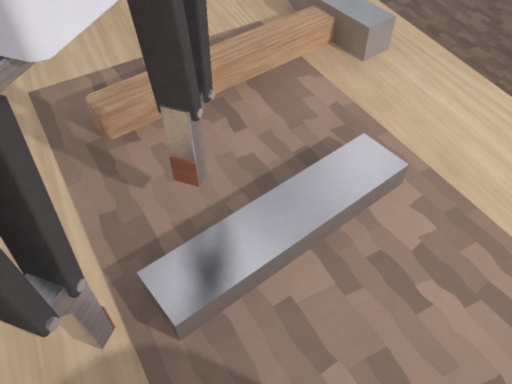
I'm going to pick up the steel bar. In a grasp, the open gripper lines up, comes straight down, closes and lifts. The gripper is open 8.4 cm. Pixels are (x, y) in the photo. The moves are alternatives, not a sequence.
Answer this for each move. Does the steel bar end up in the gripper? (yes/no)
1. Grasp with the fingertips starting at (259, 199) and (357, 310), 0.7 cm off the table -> yes
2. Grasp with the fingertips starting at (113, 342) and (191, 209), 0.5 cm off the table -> no
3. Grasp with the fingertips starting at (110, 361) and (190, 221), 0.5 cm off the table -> no
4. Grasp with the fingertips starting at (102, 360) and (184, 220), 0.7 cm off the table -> no
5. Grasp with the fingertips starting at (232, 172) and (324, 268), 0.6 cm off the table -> yes
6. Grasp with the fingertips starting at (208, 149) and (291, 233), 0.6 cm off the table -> no
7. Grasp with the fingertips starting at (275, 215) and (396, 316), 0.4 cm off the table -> no
